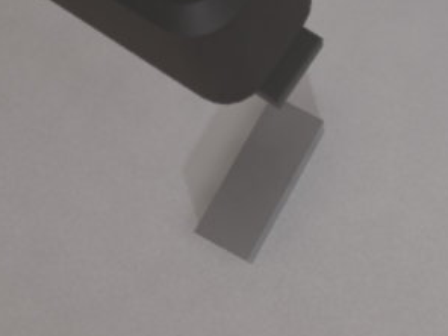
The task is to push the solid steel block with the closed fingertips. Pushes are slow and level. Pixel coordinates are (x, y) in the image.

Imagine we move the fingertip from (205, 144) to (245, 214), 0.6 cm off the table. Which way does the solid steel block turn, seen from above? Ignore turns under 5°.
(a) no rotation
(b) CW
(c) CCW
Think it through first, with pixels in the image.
In the image, it goes mostly down.
The center of mass is at (262, 179).
The push's line passes left of the center of mass.
Pushing down, left of the center of mass, turns it counterclockwise.
Answer: c
